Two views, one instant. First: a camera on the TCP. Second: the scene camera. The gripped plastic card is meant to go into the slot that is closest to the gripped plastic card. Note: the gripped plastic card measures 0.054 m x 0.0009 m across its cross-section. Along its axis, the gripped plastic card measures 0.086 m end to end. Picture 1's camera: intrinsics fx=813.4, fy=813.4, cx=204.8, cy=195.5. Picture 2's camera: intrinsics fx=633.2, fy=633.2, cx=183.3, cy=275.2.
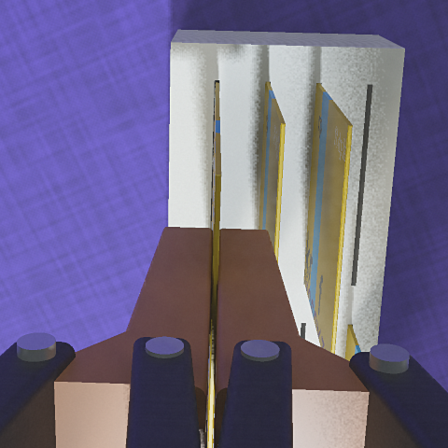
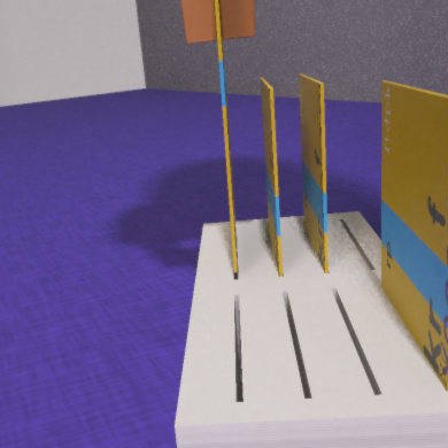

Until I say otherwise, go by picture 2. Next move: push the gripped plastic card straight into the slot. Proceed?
Yes. It's lined up and straight, so slide it straight in.
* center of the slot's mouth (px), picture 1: [214, 184]
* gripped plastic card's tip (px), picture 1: [214, 186]
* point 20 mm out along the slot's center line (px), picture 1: [213, 207]
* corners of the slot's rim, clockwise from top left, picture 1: [214, 84], [219, 84], [213, 278], [208, 278]
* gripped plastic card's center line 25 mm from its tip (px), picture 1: [214, 217]
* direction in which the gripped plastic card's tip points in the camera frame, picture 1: [0.01, -0.29, 0.96]
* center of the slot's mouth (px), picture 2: [235, 250]
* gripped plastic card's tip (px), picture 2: [235, 244]
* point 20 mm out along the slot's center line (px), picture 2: [230, 190]
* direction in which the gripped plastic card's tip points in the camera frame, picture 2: [0.10, 0.93, 0.34]
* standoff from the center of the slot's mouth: 2.2 mm
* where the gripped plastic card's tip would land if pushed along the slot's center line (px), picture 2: [235, 250]
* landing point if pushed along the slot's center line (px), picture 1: [214, 184]
